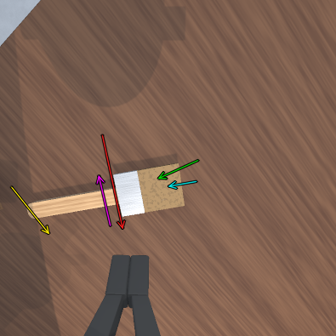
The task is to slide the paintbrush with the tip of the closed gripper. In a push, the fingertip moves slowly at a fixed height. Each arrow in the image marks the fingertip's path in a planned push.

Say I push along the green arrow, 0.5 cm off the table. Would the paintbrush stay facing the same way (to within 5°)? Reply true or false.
true

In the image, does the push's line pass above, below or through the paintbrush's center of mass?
Through it

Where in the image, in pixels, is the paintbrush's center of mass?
[119, 194]

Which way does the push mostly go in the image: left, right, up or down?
left

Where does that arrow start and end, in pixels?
From [198, 160] to [158, 178]
